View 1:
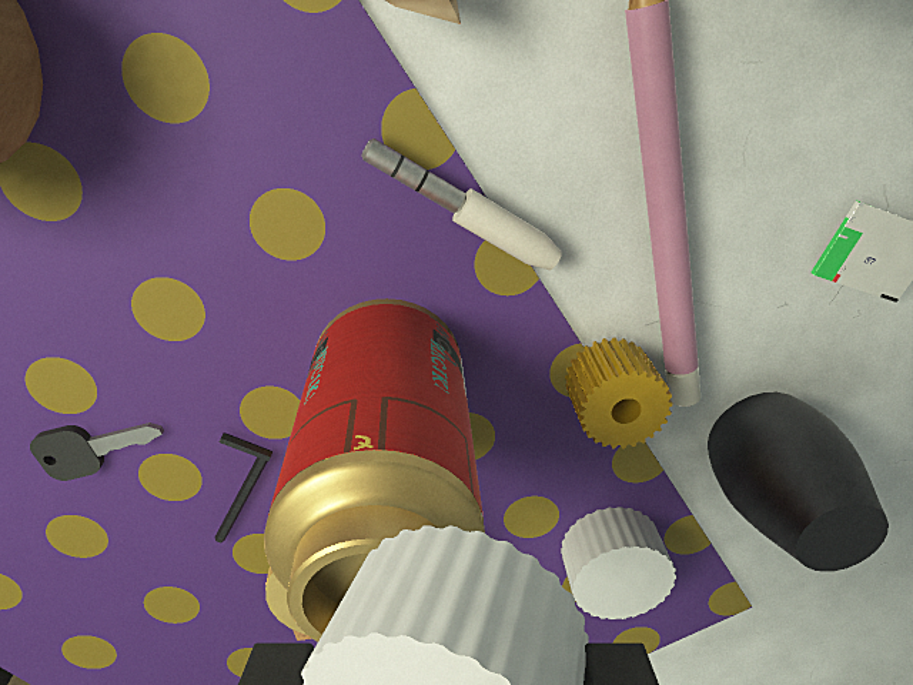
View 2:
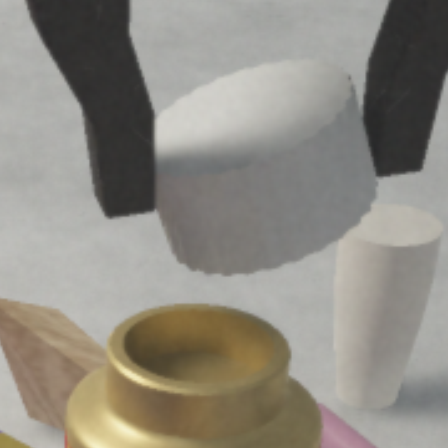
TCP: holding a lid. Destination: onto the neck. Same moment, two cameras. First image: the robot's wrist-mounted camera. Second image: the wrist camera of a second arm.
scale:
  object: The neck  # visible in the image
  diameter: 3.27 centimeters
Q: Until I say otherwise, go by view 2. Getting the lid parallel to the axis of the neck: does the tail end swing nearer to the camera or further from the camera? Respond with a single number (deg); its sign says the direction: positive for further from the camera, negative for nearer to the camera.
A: 5

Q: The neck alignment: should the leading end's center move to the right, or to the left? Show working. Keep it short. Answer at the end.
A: Leading end at (271, 214), neck at (198, 344)
Gap along the axis ≈ 16.4 mm
Pushed straight on, it lands at (263, 296)
Its miss has a component of 61.2 px to the right
Scale that way ≈ 5.53 px/mm
Offset = 61.2 / 5.53 = 11.1 mm
Answer: left

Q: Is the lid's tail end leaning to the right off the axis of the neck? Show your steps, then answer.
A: Leading end at (271, 214)
10 mm back along its center line: (257, 165)
If it were straight, that would be at (277, 160)
The difference has a component of 19.3 px to the left
At about 5.73 px/mm, that's 19.3 / 5.73 = 3.4 mm
Its tail end leans asin(3.4 / 10) = 20° that way, so its leading end points to the right
Answer: no

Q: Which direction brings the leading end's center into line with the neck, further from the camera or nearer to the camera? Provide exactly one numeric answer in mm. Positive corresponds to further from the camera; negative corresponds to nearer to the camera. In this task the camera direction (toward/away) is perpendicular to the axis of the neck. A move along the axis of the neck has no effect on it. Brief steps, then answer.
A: View 2: leading end at (271, 214), neck at (198, 344)
View 1: leading end at (467, 619), neck at (372, 603)
Let g be the gap along the axis, d the offset away from view 2's camera, and s the offset to the right in view 2
s ≈ 11.1 mm
In view 2 it looks 23.9 mm out along the axis: 0.88 g + 0.48 d - 0.01 s = 23.9
In view 1 it looks 2.1 mm out along the axis: 0.77 g - 0.61 d + 0.15 s = 2.1
Solving: g = 16.4 mm, d = 20.0 mm
Answer: -20.0
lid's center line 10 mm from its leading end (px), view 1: (449, 674)
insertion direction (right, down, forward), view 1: [-0.06, -0.47, 0.88]
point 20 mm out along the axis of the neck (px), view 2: (205, 239)
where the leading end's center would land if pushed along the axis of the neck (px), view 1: (460, 542)

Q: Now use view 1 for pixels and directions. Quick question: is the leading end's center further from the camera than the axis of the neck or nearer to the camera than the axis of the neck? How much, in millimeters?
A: nearer, 15.5 mm

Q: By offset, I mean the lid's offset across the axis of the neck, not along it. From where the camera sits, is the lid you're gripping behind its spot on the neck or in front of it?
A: In front
